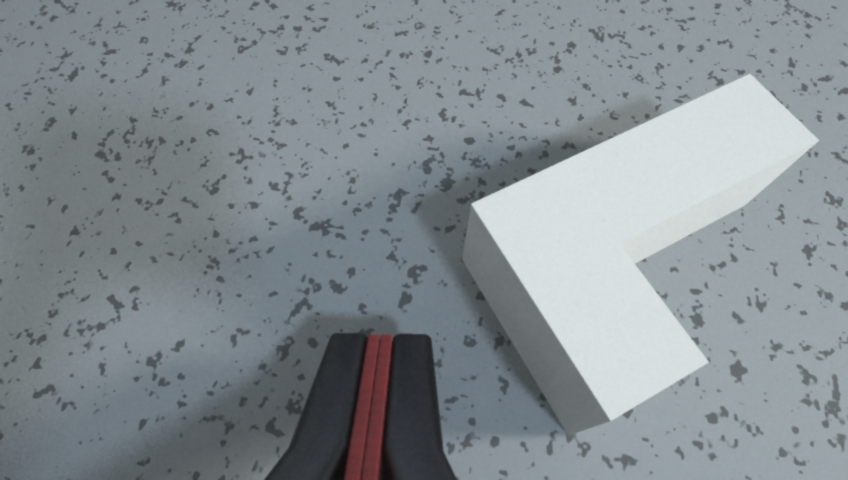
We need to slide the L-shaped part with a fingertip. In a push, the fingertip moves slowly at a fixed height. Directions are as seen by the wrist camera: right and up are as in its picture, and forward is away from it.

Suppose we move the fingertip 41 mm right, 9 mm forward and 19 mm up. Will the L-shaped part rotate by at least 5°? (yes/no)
no
